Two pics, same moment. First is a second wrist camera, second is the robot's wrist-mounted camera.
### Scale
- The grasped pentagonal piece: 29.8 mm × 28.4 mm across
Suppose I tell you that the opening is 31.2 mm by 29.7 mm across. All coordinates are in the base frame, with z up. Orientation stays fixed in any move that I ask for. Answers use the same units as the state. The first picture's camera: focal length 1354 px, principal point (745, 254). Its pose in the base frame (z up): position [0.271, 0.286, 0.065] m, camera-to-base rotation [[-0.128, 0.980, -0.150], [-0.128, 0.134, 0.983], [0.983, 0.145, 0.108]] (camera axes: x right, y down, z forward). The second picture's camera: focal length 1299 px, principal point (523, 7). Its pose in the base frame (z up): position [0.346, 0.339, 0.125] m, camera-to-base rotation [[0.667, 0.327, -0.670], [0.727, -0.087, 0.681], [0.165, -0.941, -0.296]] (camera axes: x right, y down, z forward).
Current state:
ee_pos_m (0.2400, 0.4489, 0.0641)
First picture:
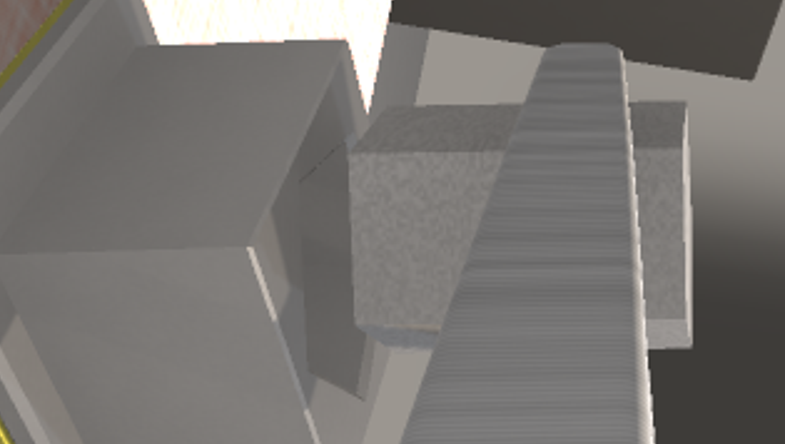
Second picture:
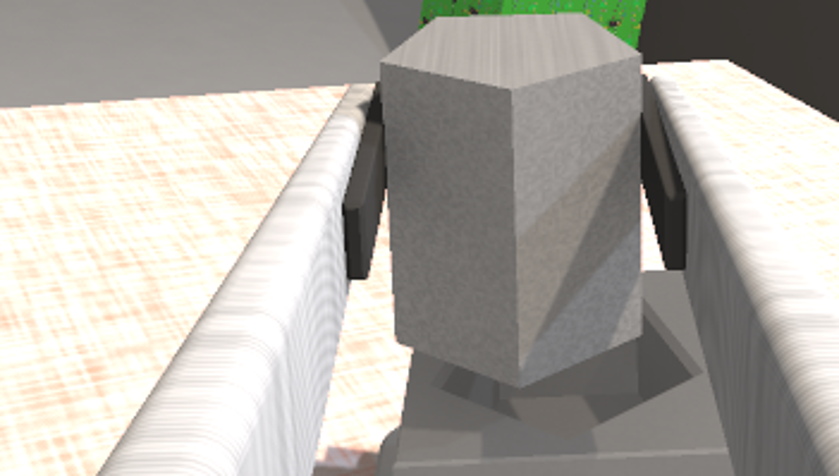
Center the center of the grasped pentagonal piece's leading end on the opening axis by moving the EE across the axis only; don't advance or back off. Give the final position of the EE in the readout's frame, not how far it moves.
(0.2434, 0.4532, 0.0654)
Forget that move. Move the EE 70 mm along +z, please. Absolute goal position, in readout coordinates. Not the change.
(0.2400, 0.4489, 0.1341)
